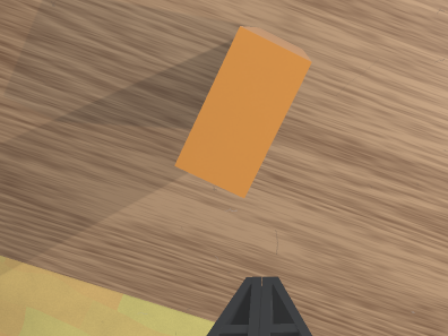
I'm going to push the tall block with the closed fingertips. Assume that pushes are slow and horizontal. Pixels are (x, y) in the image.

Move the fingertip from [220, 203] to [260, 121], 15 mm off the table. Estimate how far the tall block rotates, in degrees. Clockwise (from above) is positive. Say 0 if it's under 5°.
-11
